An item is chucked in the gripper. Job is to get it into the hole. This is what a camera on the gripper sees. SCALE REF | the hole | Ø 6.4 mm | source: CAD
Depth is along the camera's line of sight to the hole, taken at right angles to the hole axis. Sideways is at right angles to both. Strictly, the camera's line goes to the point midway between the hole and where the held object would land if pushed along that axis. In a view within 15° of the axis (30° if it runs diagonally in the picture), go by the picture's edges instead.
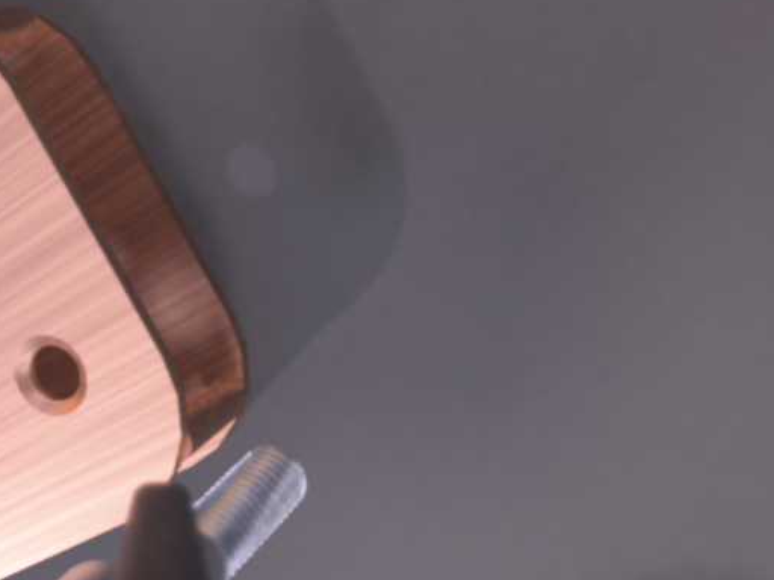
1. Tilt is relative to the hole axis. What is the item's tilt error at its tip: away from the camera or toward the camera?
The tip is off by 7° toward the camera.

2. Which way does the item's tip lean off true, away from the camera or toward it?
Toward

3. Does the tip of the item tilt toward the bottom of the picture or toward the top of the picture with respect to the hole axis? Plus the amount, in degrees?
1 degree up

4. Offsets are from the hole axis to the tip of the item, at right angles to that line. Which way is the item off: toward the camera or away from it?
Toward the camera, 26 mm.

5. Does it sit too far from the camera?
No.

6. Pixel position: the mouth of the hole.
(50, 376)

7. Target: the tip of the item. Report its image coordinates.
(275, 475)

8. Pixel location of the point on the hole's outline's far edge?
(31, 391)

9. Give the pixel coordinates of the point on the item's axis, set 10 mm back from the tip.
(222, 530)

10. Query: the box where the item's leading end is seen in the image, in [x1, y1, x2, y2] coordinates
[245, 444, 306, 505]

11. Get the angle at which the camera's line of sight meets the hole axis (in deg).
36

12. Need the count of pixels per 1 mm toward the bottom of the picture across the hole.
9.2

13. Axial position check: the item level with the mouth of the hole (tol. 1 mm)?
No

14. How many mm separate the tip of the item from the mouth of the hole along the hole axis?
18 mm

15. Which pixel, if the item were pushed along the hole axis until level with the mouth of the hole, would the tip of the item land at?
(340, 409)

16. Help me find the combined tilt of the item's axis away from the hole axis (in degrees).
7
